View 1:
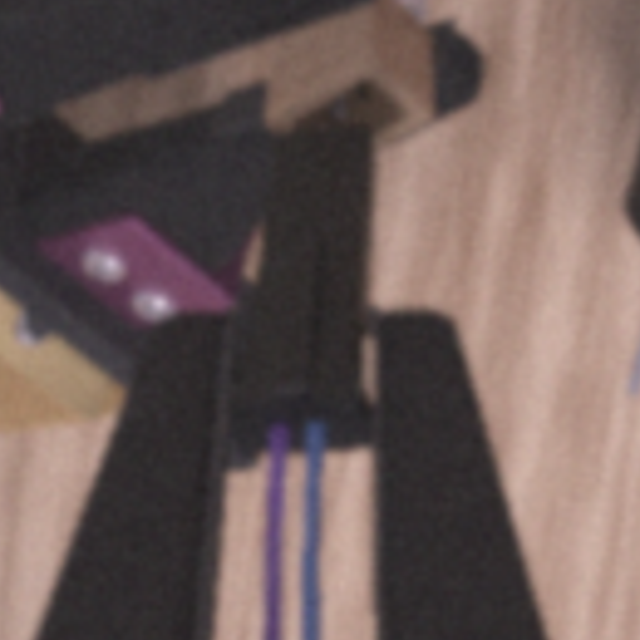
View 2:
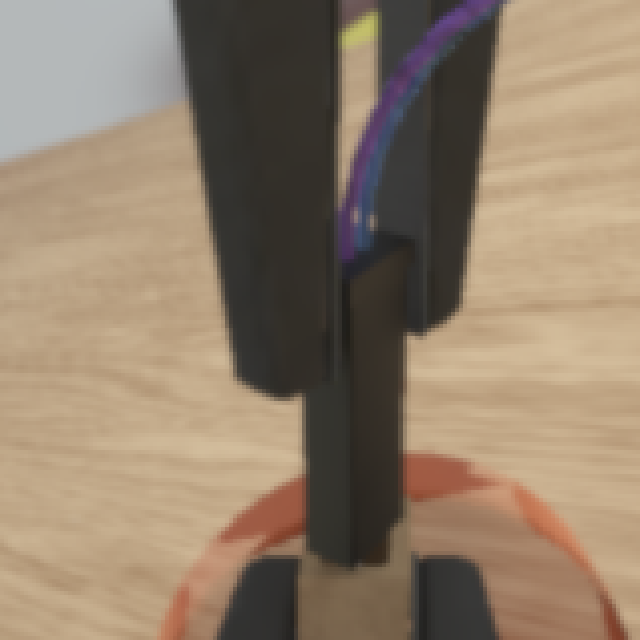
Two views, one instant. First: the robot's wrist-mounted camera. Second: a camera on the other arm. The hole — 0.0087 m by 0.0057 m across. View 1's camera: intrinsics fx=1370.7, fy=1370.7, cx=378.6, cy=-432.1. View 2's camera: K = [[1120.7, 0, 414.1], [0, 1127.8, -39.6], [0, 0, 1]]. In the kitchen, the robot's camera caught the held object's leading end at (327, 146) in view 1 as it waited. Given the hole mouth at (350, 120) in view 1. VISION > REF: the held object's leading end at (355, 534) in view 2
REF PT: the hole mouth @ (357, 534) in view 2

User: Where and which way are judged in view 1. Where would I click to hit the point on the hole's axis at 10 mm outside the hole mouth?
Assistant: (348, 217)
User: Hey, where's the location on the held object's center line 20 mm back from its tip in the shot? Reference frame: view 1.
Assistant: (304, 373)
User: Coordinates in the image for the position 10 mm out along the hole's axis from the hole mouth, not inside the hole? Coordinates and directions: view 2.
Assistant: (357, 417)
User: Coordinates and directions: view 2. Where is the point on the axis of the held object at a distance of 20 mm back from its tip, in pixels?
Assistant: (354, 299)
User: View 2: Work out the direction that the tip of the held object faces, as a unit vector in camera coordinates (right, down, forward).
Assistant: [0.00, 0.99, 0.14]
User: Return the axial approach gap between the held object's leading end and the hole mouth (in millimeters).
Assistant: 1 mm
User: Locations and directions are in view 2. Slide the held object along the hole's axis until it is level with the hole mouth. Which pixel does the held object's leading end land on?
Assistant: (355, 551)
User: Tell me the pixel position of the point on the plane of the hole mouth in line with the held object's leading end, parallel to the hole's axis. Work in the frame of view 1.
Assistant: (328, 133)
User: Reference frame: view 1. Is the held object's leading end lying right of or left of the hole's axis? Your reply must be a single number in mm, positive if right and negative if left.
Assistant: -2
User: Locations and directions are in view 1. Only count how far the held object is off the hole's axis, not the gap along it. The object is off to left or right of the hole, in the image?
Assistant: Left
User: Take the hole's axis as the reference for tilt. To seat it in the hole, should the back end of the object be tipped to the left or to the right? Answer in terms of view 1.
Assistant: right
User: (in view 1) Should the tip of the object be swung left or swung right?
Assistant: It should be swung left.
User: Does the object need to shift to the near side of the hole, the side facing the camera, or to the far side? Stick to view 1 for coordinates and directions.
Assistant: near
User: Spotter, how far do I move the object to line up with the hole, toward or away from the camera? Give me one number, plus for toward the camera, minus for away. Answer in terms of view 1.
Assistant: +2 mm
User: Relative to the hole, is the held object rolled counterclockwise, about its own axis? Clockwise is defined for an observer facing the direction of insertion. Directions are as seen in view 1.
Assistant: no
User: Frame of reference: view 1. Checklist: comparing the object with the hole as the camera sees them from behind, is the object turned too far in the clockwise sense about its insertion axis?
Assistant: Yes
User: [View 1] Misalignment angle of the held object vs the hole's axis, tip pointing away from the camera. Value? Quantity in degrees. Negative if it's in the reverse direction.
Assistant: -2.7
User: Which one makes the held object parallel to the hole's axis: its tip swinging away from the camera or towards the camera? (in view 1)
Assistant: away
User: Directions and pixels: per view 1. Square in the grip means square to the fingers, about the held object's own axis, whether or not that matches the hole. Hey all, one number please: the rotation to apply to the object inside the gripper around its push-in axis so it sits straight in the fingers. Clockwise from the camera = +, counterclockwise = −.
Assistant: 8.7°
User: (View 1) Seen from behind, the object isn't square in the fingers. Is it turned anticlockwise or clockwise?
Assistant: anticlockwise
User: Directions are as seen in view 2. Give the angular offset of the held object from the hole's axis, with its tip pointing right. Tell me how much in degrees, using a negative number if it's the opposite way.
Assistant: 0.2
